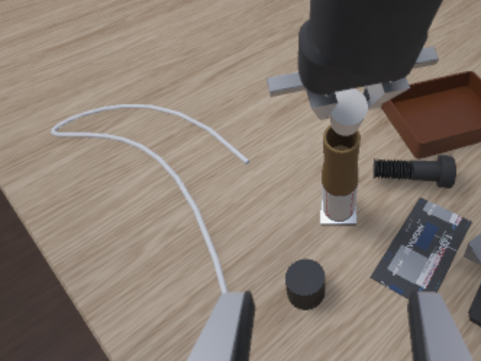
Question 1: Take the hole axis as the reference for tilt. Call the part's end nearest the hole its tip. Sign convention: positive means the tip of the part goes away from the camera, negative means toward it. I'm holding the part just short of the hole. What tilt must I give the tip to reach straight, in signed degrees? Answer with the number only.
-17
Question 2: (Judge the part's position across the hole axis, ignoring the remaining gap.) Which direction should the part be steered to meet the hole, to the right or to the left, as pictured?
It should be steered to the left.
